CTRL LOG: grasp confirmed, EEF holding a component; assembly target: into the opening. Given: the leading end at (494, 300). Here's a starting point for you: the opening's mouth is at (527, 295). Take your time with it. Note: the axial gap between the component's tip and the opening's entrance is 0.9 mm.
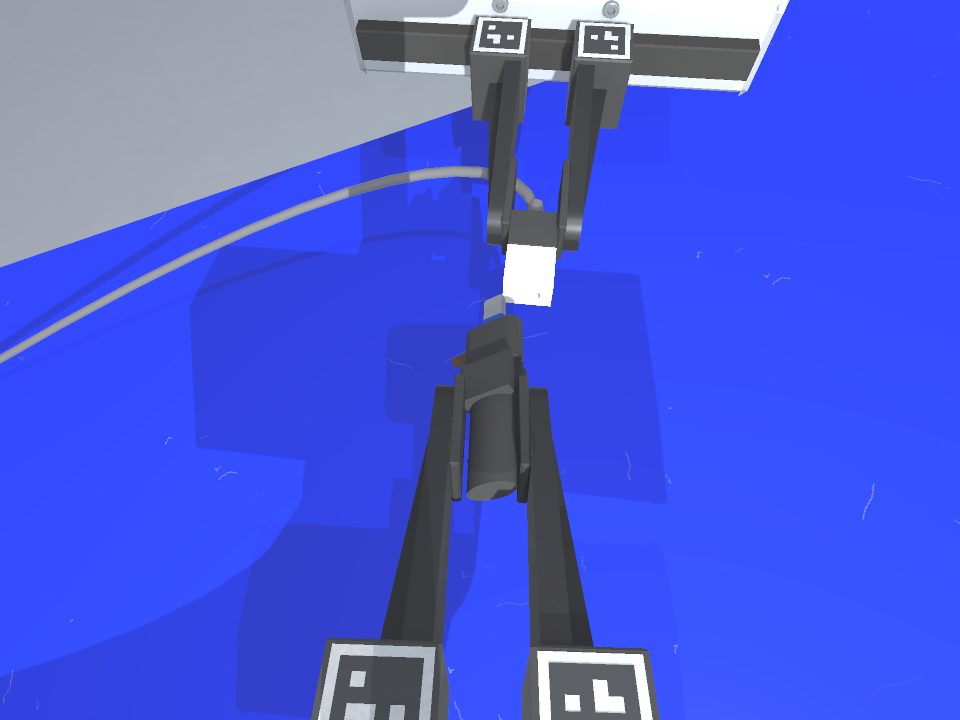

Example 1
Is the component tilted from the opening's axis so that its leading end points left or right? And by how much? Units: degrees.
5° left
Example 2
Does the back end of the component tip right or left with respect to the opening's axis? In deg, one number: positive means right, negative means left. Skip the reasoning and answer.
5
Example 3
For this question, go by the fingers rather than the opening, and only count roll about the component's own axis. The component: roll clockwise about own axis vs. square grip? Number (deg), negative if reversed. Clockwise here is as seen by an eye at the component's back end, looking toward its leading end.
-31
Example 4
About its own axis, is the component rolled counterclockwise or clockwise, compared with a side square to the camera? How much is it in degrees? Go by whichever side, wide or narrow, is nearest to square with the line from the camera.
31° counterclockwise
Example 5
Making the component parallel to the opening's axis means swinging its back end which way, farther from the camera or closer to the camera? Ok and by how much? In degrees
18° farther
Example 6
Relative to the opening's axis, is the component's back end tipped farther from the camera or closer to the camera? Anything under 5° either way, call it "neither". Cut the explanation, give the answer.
closer
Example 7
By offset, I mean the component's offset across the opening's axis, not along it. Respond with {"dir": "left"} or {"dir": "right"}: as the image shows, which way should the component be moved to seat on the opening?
{"dir": "right"}
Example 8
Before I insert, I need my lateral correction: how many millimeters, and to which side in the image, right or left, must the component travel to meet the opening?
8 mm, right
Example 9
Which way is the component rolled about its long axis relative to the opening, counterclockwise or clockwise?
counterclockwise
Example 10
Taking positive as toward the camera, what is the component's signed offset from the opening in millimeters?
-3 mm
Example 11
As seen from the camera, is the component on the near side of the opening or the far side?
far
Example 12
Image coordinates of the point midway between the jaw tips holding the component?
(491, 394)
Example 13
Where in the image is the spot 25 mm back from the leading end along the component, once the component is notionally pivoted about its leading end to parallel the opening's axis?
(483, 387)
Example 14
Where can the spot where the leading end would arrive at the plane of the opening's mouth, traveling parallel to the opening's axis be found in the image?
(495, 297)
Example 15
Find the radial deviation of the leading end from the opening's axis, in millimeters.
9
